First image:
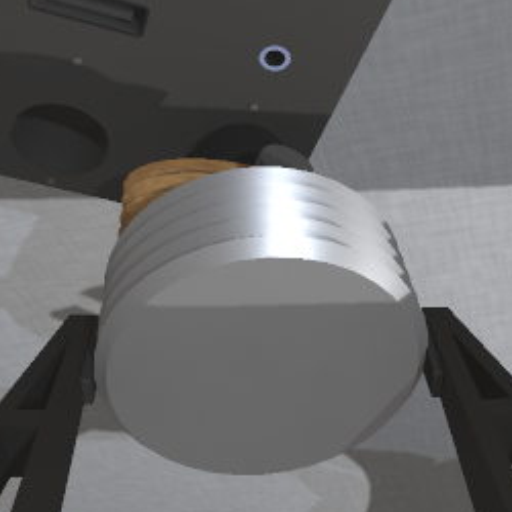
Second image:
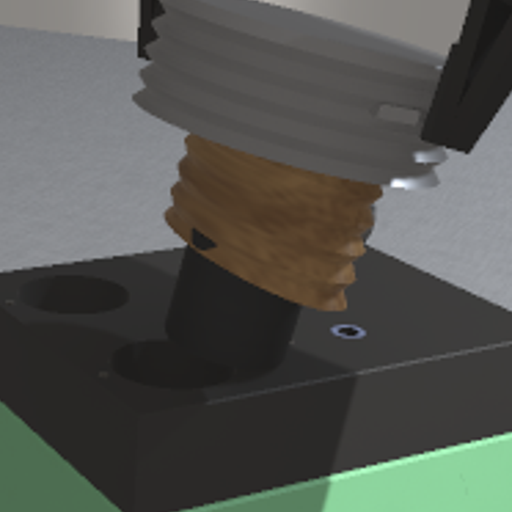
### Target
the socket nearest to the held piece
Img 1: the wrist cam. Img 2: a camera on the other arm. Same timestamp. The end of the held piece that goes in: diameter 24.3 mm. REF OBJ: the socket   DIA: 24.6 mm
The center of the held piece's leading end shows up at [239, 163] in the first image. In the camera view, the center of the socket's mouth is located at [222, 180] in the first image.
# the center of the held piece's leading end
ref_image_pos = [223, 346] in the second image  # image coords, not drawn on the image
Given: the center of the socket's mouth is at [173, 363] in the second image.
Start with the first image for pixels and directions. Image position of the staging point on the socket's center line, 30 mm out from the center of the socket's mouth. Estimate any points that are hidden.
[213, 280]

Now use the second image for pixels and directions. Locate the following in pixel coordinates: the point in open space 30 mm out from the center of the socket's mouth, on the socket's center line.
[182, 211]

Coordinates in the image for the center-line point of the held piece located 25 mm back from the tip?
[259, 223]

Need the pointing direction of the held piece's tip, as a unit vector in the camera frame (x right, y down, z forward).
[-0.24, 0.91, 0.34]

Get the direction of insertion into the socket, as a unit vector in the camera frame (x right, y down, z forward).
[-0.04, 0.92, 0.40]

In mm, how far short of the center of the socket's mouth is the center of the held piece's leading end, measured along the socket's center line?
2.6 mm

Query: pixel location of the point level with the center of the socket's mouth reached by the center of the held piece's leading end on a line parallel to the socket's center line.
[222, 358]

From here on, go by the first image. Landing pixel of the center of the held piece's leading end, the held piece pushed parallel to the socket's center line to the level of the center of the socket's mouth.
[240, 155]

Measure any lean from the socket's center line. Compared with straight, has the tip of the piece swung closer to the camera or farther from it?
farther

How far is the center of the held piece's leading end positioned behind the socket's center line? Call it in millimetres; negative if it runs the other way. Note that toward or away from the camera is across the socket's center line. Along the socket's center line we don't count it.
-9.4

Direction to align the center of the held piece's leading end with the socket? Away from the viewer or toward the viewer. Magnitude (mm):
away, 9.4 mm

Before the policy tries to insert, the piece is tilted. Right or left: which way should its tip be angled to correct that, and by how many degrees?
Right, 6 degrees

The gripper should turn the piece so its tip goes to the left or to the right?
So the tip goes to the right.

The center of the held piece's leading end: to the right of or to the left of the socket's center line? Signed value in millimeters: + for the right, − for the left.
4.0

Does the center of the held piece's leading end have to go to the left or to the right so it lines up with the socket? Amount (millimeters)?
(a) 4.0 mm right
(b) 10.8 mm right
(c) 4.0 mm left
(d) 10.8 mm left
c

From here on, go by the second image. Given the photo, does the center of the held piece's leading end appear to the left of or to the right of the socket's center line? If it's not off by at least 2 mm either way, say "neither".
right
